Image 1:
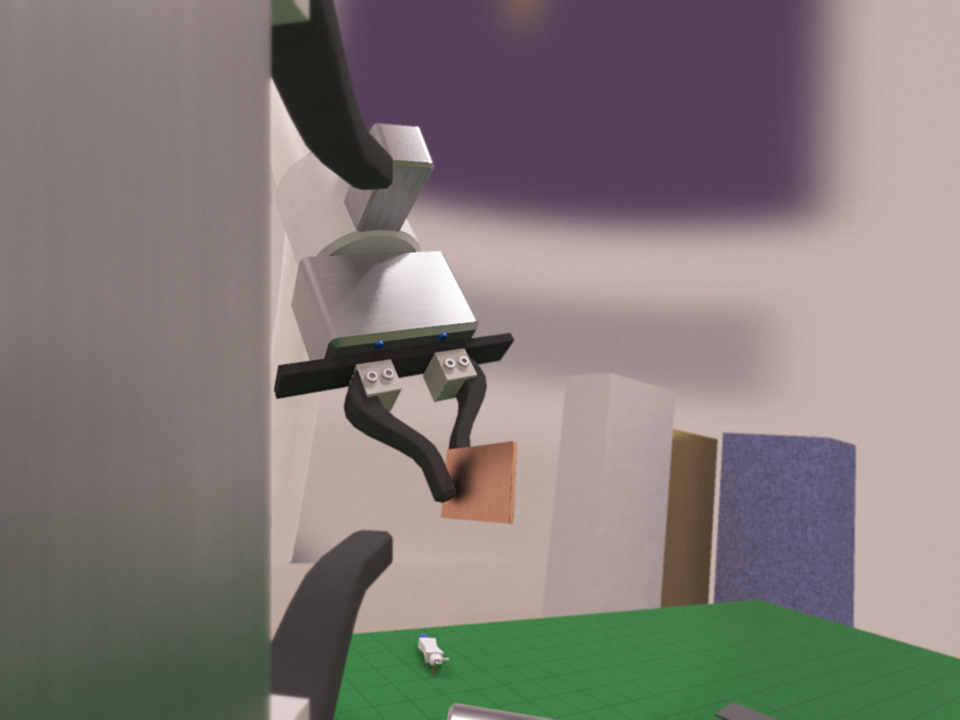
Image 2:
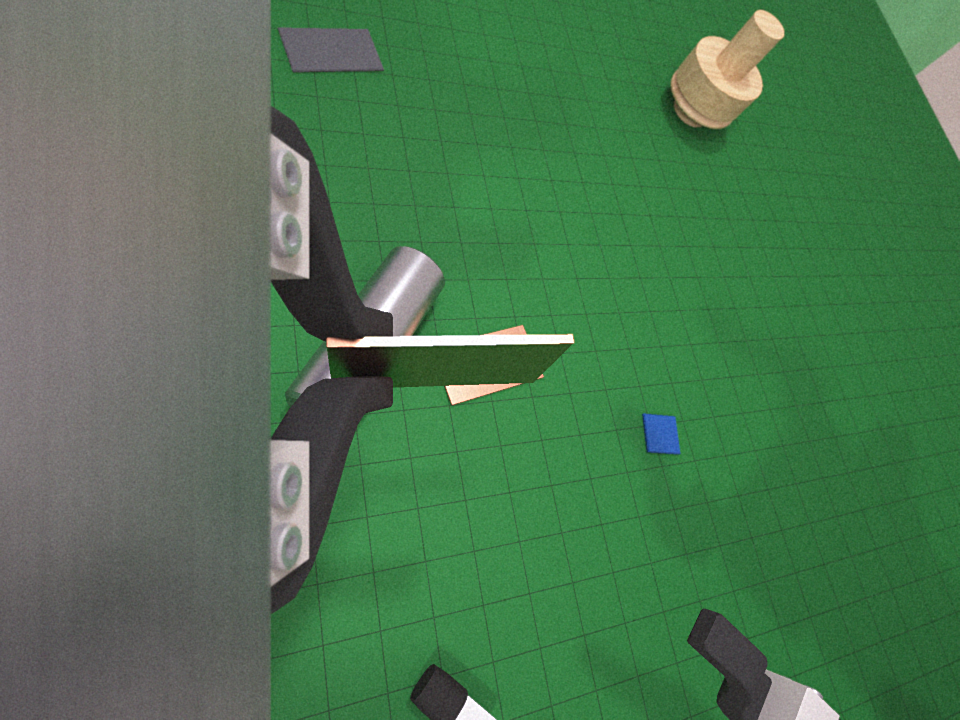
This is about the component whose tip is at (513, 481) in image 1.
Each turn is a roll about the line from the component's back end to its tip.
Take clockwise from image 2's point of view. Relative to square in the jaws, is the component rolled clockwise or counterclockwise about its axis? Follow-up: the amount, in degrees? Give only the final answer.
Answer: counterclockwise, 20°
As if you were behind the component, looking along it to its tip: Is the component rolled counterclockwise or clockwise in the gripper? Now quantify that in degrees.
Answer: counterclockwise, 20°
